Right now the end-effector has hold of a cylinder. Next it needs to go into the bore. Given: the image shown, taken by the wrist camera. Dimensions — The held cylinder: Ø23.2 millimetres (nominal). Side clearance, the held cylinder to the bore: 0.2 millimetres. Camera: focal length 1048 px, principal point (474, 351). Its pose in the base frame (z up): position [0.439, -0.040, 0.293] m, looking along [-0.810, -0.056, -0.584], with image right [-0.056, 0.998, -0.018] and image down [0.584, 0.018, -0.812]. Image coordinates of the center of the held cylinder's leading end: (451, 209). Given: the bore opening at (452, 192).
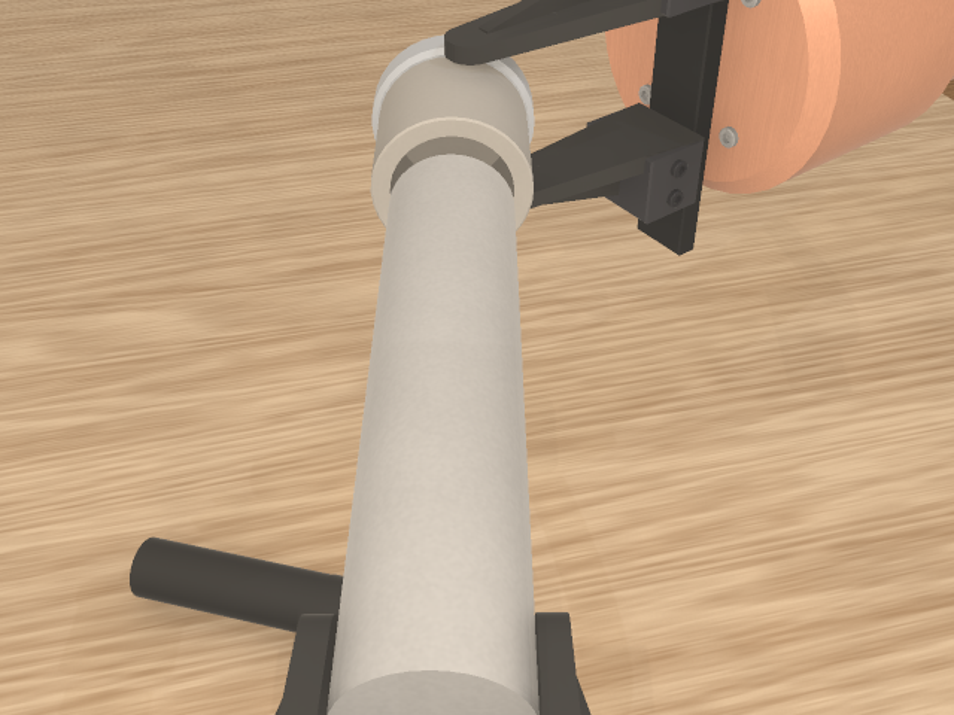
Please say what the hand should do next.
It's lined up and straight, so guide it straight in.
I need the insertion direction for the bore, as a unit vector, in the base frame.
[-1.00, -0.06, 0.07]
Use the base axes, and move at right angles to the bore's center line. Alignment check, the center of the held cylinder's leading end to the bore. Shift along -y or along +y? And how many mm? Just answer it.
0.0 mm
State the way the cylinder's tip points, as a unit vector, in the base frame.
[-1.00, -0.05, 0.07]
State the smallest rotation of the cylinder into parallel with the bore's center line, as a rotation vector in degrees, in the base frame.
[0, 0, 1]
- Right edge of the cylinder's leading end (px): (514, 211)
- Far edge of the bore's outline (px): (451, 243)
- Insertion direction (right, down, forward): [-0.01, -0.64, 0.77]
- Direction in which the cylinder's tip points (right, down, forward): [0.00, -0.64, 0.77]
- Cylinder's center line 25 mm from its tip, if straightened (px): (450, 291)
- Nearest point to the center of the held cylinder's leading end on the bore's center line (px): (451, 210)
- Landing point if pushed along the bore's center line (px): (452, 191)
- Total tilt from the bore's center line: 1°
